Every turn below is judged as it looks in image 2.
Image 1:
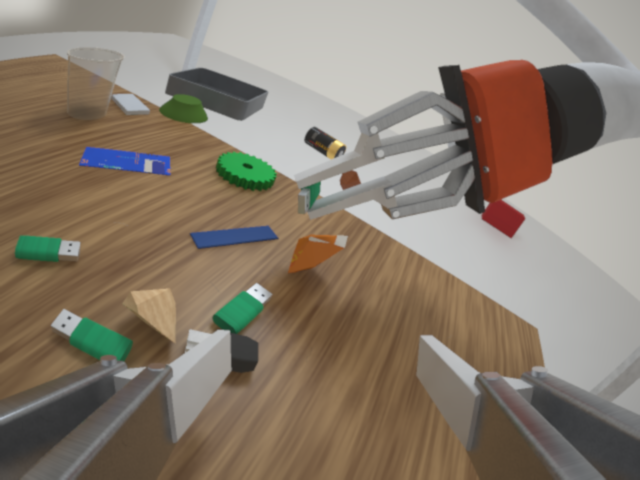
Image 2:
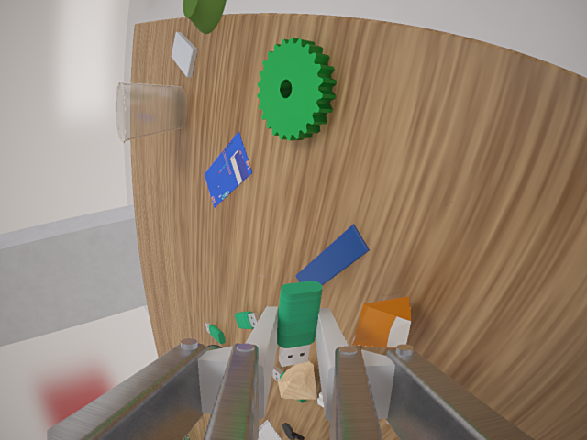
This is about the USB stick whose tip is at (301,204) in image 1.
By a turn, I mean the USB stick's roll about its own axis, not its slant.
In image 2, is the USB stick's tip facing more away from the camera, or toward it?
Away
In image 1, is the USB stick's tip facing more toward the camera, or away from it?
Toward
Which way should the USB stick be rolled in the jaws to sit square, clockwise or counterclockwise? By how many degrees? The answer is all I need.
Clockwise, 20.3 deg
